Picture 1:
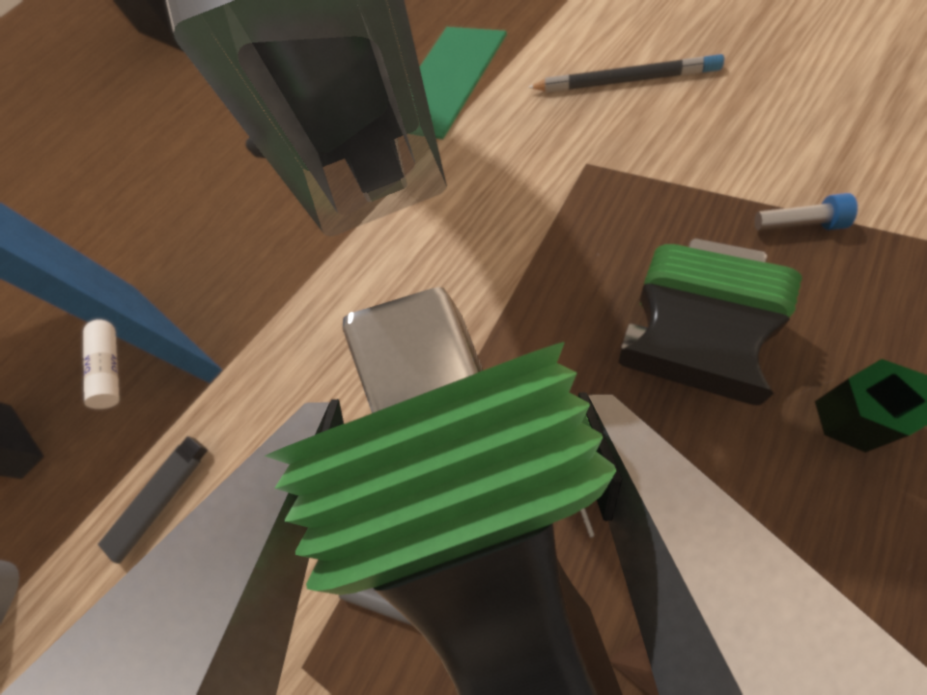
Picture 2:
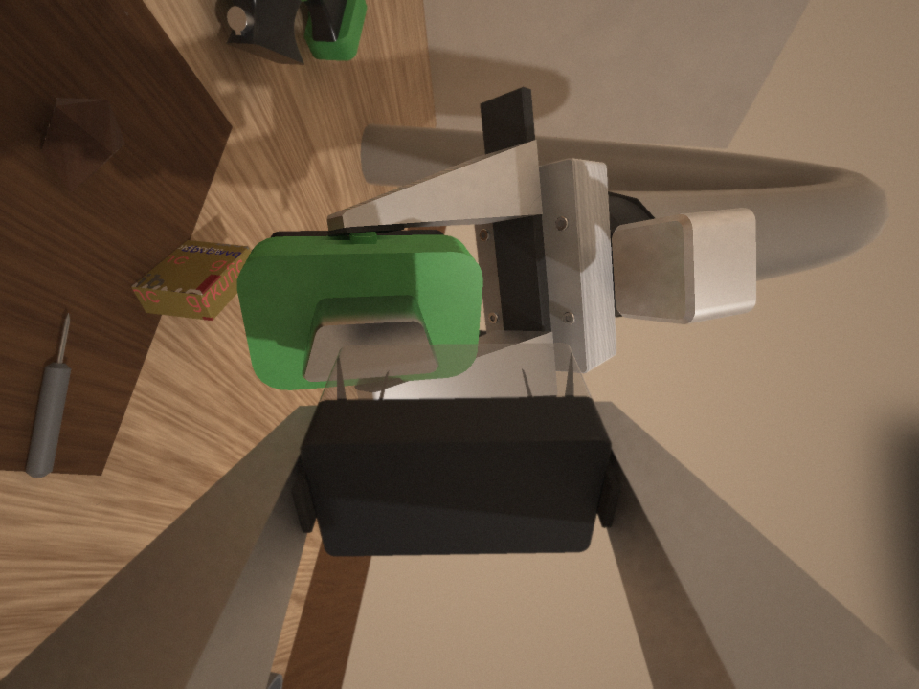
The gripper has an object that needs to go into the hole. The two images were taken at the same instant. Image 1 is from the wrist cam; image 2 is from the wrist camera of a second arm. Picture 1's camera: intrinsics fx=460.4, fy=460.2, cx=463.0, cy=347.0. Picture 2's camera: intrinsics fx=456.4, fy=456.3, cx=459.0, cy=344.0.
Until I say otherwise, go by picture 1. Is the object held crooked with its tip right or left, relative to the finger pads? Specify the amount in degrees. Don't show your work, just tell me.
19° left
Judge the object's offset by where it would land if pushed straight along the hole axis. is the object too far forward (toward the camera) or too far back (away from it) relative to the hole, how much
too far back, 18.9 mm
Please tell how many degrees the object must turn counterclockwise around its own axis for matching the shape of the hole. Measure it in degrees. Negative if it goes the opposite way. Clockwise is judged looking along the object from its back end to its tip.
-3
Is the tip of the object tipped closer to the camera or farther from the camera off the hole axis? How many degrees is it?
12° closer
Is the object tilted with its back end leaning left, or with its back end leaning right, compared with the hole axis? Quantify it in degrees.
0°
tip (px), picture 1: (411, 315)
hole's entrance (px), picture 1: (349, 133)
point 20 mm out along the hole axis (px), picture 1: (393, 252)
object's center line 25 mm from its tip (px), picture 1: (465, 460)
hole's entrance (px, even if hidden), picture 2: (455, 398)
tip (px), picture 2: (371, 351)
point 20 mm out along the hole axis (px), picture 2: (455, 343)
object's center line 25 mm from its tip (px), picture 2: (367, 305)
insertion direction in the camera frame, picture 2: [0.01, 0.51, -0.86]
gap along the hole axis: 20.6 mm
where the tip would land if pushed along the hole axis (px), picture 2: (355, 408)
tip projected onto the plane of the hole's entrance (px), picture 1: (374, 215)
